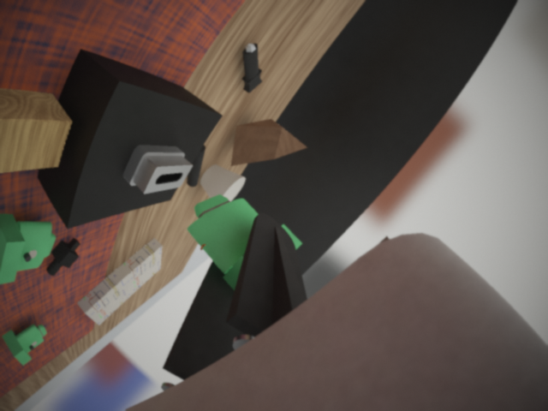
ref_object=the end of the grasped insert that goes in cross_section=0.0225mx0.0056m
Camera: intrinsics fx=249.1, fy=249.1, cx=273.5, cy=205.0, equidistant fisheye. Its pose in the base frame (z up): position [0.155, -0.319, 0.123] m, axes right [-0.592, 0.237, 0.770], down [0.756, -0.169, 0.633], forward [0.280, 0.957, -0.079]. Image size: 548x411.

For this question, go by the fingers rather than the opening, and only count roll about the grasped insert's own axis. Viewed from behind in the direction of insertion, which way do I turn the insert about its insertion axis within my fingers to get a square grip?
Clockwise
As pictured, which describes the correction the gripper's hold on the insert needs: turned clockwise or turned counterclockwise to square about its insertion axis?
It needs to be turned clockwise.
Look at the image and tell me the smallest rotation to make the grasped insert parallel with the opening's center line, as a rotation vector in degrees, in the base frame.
[-7, -5, 0]
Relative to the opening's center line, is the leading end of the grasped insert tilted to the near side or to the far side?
far side
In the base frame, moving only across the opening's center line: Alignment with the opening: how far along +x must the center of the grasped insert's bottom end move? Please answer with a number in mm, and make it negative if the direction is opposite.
5
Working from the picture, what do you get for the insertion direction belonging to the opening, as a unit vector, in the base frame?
[0.00, 0.00, -1.00]
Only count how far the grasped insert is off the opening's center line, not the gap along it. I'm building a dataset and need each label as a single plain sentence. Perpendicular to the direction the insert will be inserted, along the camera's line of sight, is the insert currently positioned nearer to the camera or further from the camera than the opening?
It is positioned nearer to the camera.
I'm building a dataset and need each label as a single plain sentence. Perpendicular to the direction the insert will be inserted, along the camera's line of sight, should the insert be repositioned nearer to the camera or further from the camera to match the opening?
It should be repositioned further from the camera.
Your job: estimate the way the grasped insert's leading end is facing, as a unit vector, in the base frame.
[-0.08, 0.12, -0.99]
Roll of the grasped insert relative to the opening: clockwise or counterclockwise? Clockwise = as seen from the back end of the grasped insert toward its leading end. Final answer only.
counterclockwise
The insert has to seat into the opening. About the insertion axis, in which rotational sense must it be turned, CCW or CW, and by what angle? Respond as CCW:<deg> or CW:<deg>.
CW:17.8
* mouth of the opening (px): [169, 178]
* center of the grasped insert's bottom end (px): [207, 201]
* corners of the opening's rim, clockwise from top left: [159, 175], [183, 172], [179, 180], [154, 184]
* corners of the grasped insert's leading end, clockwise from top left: [196, 203], [221, 193], [218, 199], [193, 209]
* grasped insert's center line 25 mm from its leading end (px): [240, 237]
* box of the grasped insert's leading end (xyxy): [193, 193, 221, 209]
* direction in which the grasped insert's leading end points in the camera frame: [-0.69, -0.71, 0.17]
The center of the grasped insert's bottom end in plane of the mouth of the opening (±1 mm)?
no
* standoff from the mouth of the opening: 26 mm
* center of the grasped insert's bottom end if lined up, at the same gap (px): [203, 208]
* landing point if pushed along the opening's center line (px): [174, 170]
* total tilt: 8.3°
